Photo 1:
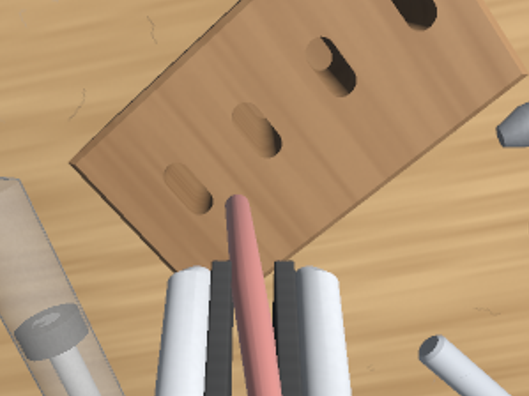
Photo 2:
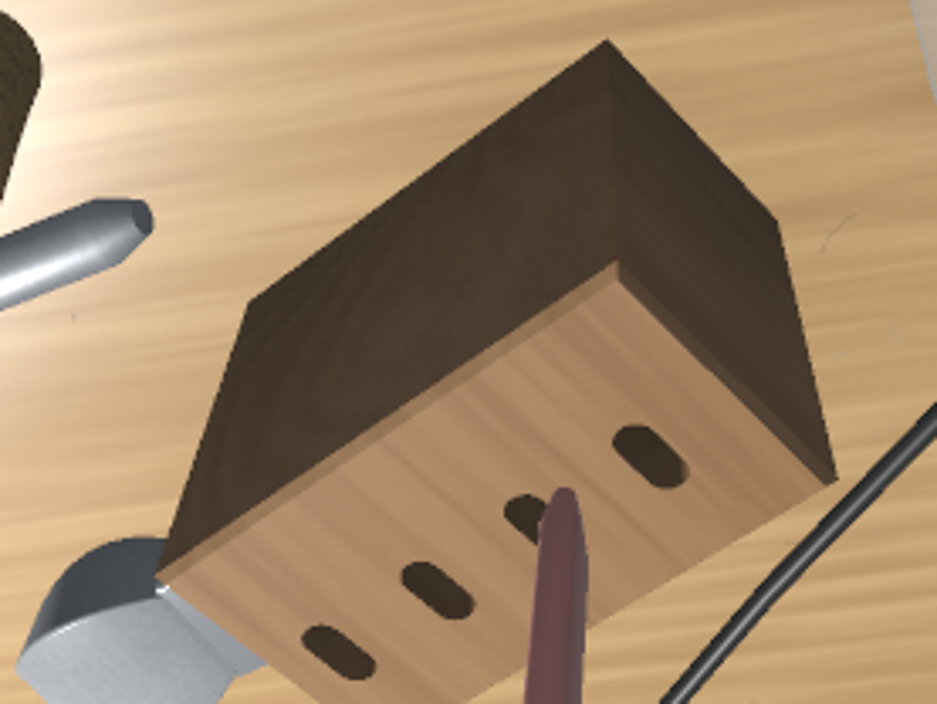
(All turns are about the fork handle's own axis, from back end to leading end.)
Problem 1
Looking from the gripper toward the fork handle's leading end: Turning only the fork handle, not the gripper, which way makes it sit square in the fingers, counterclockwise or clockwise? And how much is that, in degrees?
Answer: 10 deg clockwise
